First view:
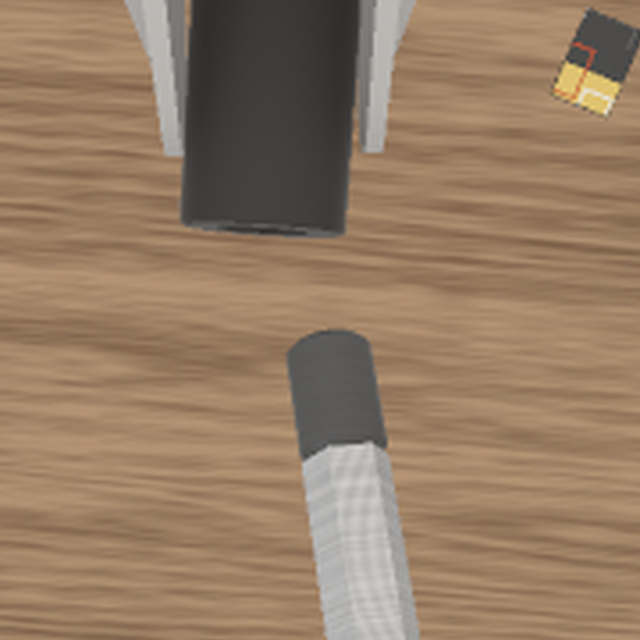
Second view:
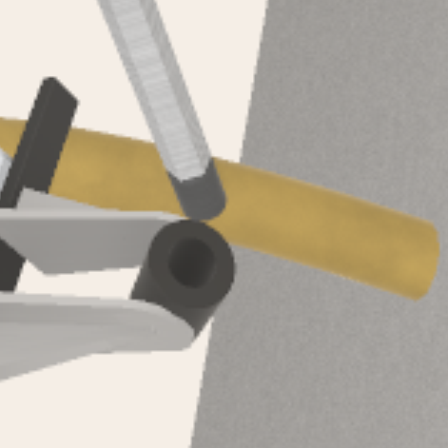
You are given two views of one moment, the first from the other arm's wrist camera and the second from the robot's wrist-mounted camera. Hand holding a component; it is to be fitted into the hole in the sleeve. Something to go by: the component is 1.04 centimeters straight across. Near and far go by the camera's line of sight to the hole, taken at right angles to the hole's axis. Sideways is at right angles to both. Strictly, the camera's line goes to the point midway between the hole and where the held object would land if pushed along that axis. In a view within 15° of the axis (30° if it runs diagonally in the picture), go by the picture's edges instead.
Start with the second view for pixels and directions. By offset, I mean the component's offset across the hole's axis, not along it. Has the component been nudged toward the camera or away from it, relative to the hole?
Away from it
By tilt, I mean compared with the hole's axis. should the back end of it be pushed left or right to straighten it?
right
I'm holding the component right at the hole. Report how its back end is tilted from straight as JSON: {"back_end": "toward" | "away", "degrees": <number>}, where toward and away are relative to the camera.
{"back_end": "away", "degrees": 5}
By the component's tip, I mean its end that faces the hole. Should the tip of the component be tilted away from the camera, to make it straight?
Yes
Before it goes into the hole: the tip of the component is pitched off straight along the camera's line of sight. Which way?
Toward the lens
